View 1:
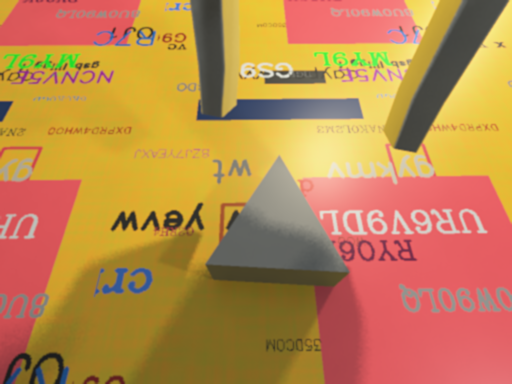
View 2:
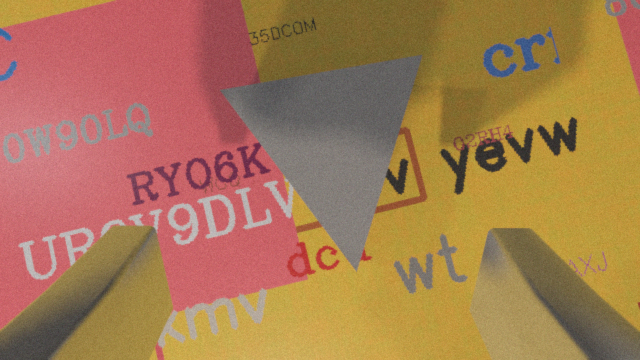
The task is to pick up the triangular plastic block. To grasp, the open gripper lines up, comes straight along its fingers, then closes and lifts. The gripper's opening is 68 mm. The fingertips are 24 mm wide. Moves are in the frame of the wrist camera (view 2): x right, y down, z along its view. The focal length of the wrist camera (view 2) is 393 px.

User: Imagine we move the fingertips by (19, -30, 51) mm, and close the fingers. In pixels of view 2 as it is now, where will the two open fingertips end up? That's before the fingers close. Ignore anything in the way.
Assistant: (277, 150) and (472, 151)

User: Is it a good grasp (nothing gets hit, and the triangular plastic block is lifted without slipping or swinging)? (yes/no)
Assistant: no

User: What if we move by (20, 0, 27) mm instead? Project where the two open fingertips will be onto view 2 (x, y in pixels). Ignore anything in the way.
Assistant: (270, 249) and (508, 250)

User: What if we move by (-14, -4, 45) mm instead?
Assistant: (175, 227) and (380, 228)

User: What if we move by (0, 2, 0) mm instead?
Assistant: (165, 278) and (478, 281)

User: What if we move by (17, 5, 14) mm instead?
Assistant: (255, 278) and (525, 280)

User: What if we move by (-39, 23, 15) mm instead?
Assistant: (38, 347) and (302, 349)

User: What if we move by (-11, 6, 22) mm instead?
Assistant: (155, 273) and (405, 275)

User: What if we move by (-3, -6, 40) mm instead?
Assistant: (205, 223) and (418, 224)
